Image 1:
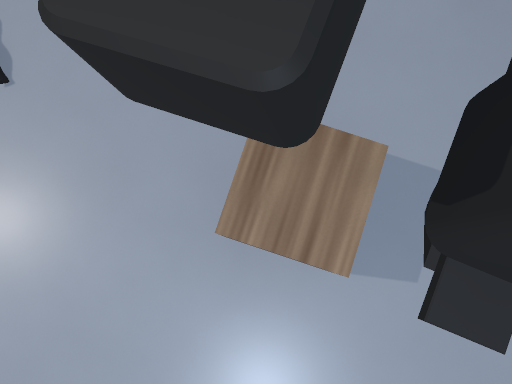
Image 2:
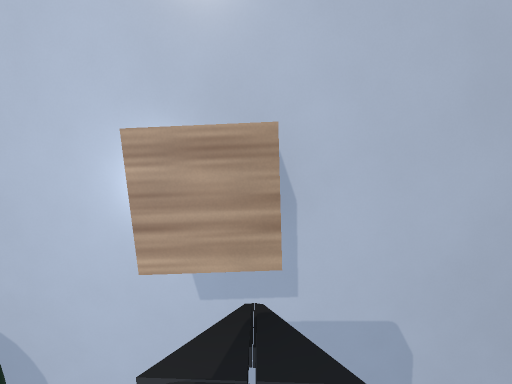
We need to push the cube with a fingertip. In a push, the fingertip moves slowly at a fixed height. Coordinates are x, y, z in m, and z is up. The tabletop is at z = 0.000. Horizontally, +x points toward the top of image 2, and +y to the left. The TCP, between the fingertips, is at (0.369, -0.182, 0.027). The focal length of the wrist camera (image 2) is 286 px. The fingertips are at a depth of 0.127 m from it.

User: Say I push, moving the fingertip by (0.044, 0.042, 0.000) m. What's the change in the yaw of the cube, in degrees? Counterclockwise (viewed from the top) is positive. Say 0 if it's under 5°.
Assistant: -27
